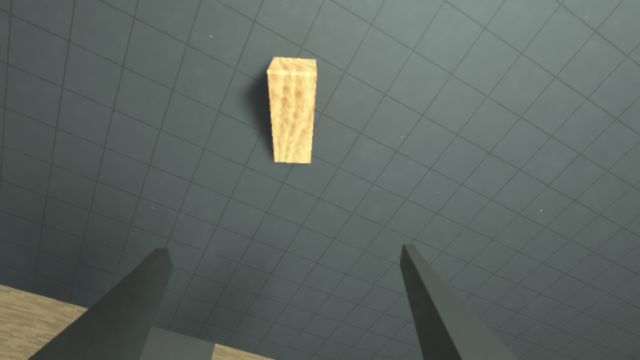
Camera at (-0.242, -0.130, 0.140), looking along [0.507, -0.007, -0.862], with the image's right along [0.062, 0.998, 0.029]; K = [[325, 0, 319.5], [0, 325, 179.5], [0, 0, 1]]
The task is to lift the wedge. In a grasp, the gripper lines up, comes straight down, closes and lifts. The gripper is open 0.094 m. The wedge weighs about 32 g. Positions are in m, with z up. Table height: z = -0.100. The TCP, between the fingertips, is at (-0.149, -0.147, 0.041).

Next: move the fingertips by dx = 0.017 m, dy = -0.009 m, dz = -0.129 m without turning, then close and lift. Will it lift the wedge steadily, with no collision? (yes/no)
no

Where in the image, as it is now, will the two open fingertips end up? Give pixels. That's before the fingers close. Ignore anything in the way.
(227, 155) and (348, 154)

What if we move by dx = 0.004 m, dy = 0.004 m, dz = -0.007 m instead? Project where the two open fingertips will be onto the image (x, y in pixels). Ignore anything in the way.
(188, 251) and (406, 247)

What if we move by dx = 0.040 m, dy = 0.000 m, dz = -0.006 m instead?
(198, 309) and (393, 305)

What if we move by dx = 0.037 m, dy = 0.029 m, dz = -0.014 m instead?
(260, 288) and (447, 284)

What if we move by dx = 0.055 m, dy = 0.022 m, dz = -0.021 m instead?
(254, 301) and (425, 298)

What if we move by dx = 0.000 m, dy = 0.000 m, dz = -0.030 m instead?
(193, 212) and (386, 210)

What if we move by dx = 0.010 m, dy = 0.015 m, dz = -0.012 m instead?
(219, 253) and (425, 250)

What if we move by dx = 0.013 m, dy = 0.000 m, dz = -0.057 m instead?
(213, 203) and (376, 201)

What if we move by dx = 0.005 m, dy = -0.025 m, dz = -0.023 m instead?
(138, 233) and (337, 231)
